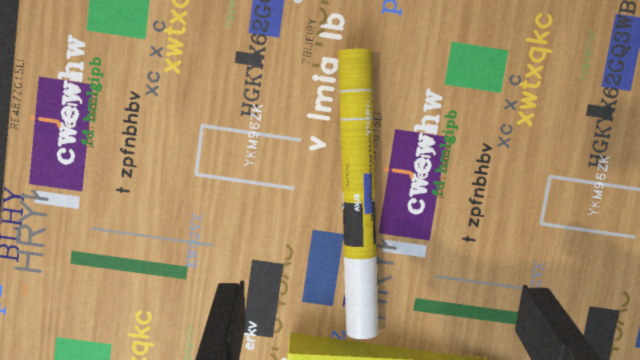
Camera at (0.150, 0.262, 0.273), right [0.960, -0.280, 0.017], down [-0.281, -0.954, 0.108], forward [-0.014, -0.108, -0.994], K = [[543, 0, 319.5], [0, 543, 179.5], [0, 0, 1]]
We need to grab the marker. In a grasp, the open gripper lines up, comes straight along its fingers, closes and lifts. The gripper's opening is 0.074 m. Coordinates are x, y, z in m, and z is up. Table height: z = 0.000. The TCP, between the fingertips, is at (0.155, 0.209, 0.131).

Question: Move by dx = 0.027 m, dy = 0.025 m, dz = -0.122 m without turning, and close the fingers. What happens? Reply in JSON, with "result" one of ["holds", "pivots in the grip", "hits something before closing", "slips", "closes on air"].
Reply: {"result": "holds"}
